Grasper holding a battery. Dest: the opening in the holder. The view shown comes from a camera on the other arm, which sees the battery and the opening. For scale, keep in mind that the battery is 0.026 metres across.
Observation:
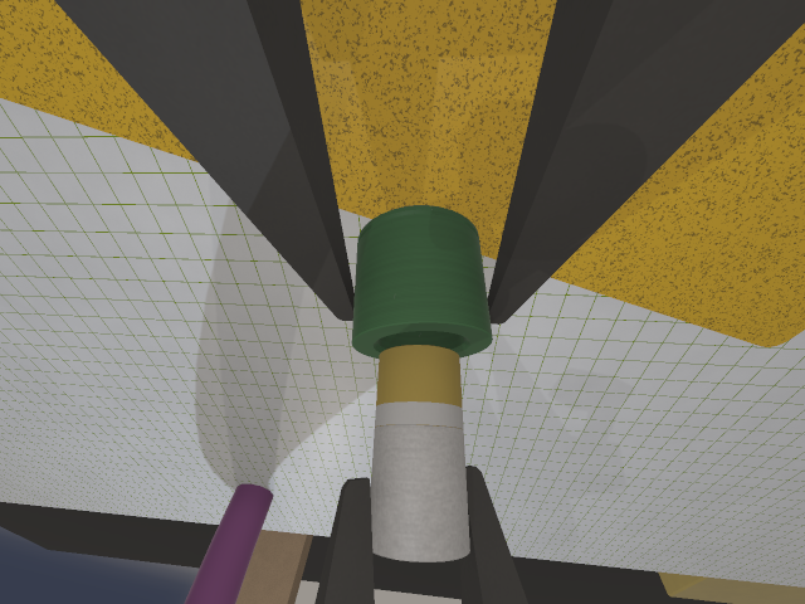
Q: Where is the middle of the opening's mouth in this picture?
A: (421, 346)
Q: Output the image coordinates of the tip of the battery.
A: (419, 357)
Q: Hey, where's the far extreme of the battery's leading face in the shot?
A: (419, 367)
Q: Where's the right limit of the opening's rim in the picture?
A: (465, 345)
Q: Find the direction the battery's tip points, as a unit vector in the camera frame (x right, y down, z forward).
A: [0.03, -0.89, 0.45]
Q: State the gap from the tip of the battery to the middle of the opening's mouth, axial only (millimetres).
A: 2.9 mm
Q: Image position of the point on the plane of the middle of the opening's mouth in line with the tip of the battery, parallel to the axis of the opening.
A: (418, 348)
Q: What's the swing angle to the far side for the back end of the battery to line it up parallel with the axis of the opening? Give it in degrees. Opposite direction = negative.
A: 2.9
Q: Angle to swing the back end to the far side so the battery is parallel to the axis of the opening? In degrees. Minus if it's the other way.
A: 2.9
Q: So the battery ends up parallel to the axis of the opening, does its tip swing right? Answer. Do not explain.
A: No
